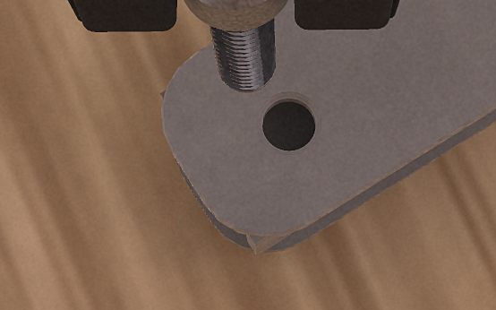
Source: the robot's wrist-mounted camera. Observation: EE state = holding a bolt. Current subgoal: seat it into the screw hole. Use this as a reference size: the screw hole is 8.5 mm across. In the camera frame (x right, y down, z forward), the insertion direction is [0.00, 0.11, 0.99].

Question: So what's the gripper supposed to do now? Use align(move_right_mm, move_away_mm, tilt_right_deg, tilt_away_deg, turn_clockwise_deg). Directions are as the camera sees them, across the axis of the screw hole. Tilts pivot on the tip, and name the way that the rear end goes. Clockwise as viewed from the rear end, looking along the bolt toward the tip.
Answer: align(6.1, -1.8, 1, -3, 0)
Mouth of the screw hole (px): (289, 123)
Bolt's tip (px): (246, 65)
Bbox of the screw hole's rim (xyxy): [262, 97, 315, 149]
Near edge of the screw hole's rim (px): (289, 149)
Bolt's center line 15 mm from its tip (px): (241, 19)
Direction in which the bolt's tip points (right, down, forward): [0.02, 0.16, 0.99]
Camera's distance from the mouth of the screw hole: 15.2 cm
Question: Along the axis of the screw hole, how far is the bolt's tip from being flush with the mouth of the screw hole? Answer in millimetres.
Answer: Hard to tell from nearly end-on: probably 15 to 32 mm. A look from the side would settle it.
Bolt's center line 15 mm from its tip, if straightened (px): (243, 25)
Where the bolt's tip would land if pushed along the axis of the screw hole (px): (250, 112)
